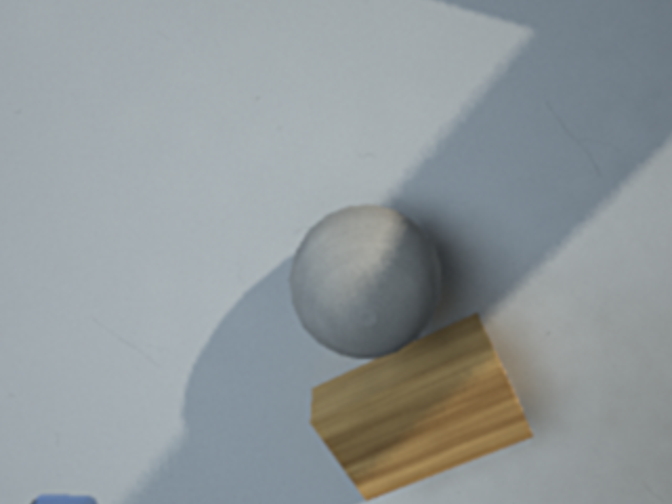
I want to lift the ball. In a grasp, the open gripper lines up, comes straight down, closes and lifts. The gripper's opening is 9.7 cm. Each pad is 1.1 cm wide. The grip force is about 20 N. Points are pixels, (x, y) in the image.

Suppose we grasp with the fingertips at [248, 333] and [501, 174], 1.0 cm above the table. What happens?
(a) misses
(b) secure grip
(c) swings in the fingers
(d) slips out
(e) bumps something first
b
